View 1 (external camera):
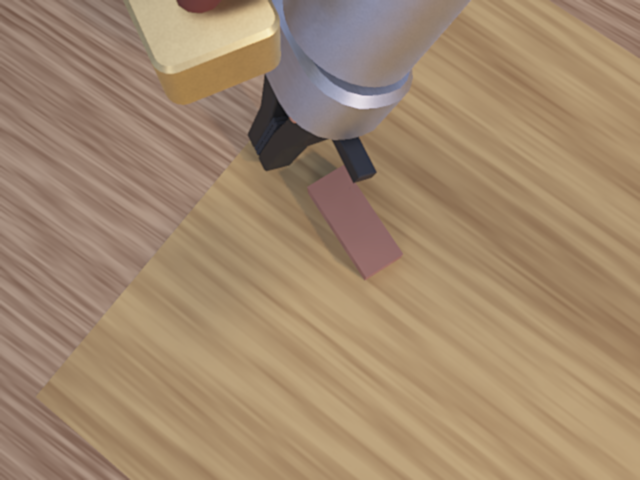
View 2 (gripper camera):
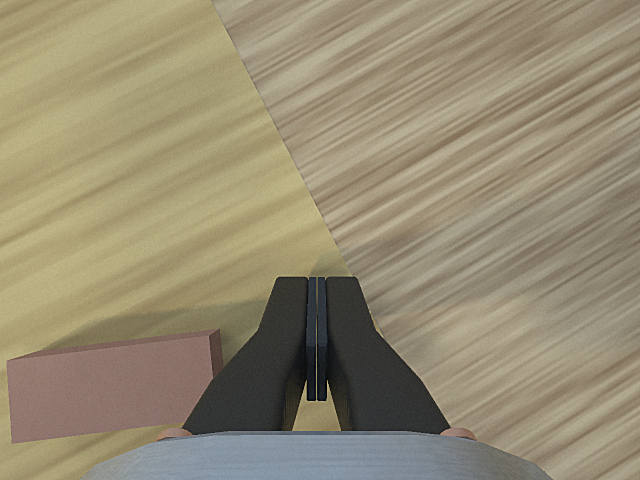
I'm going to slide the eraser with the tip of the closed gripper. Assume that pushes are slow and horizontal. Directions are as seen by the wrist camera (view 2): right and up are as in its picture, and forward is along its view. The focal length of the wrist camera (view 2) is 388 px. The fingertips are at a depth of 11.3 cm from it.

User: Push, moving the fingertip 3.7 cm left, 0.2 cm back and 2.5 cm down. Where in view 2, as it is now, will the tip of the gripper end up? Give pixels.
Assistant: [188, 389]

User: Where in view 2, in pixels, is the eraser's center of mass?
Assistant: [122, 382]

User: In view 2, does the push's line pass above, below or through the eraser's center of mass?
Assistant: Below it

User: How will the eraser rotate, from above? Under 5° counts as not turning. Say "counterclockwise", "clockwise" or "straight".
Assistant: clockwise

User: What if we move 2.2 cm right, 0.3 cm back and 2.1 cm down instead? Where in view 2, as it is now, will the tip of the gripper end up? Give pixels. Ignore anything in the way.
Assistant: [394, 377]
